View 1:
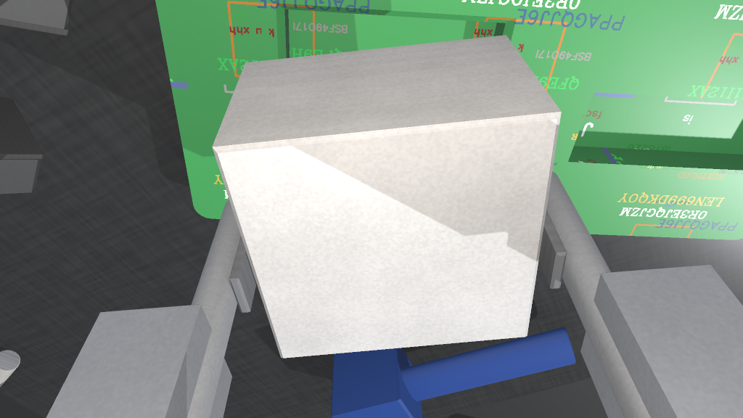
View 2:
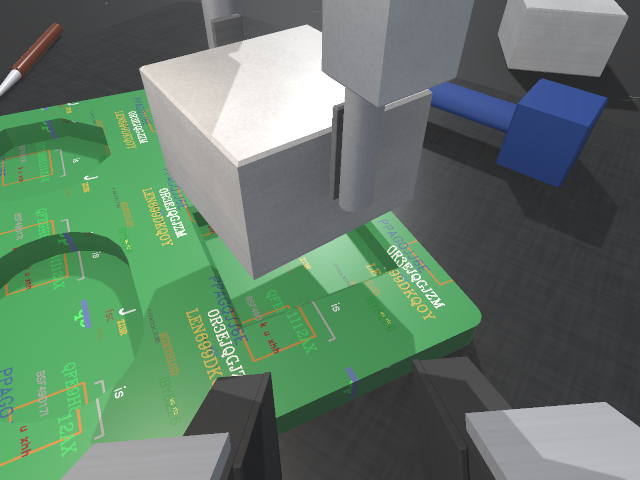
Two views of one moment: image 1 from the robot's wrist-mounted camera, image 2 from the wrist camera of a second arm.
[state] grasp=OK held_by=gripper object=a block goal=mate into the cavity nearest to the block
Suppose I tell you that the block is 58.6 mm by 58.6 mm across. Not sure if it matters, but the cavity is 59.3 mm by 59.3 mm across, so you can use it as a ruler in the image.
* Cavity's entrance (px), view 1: (386, 118)
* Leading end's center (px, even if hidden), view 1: (384, 157)
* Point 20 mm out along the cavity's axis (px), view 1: (390, 154)
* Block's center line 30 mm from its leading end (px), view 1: (392, 232)
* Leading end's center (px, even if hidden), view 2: (286, 188)
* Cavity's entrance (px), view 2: (290, 235)
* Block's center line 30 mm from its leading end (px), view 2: (282, 106)
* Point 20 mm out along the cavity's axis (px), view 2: (289, 194)
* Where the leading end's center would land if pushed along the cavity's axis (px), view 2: (288, 239)
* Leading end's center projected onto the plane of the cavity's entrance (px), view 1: (380, 113)

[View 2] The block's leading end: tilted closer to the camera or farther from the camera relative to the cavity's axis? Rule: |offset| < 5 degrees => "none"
none

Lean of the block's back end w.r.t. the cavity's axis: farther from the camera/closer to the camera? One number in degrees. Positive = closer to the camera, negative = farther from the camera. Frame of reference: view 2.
-1

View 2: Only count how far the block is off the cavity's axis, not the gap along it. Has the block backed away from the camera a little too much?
No

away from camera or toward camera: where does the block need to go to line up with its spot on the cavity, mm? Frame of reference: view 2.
away from camera, 2.5 mm

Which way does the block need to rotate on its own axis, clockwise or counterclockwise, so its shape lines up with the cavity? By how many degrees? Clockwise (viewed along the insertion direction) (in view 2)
Clockwise, 9 degrees

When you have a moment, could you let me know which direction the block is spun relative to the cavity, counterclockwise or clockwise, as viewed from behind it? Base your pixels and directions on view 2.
Counterclockwise
